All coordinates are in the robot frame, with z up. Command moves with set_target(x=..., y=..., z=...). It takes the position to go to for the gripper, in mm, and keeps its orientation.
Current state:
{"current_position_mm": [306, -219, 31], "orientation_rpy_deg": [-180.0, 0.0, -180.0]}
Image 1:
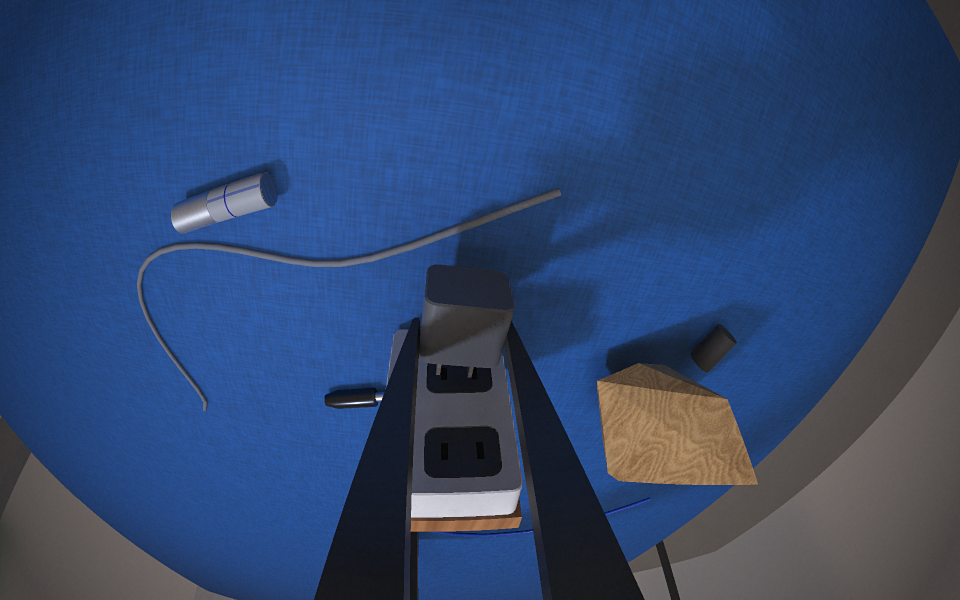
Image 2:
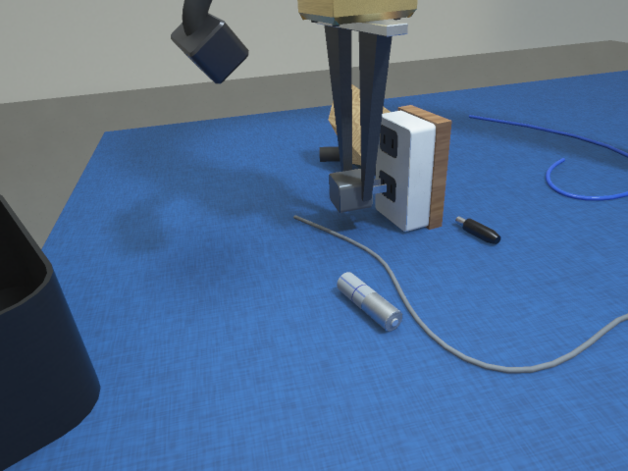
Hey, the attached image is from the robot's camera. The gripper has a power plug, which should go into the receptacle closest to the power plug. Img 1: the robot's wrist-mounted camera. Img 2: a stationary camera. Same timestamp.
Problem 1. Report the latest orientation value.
[-180.0, 0.0, -180.0]
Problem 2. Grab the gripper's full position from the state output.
[306, -219, 31]
